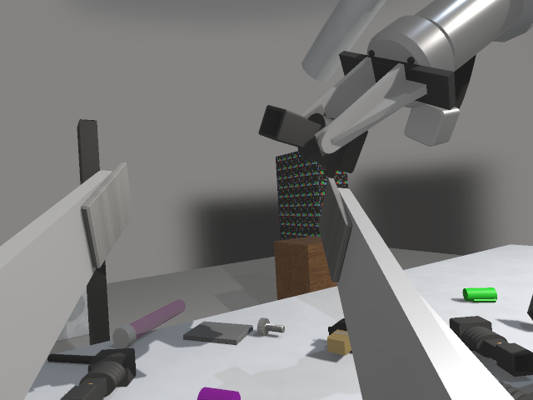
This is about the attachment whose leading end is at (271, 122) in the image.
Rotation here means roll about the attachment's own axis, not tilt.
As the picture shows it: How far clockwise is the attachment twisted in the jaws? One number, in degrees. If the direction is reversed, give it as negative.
-6.5
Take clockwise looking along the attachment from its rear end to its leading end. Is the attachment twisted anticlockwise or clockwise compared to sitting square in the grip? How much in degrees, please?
clockwise, 6.5°
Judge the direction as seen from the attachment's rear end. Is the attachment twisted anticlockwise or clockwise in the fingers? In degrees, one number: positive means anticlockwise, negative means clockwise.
-6.5
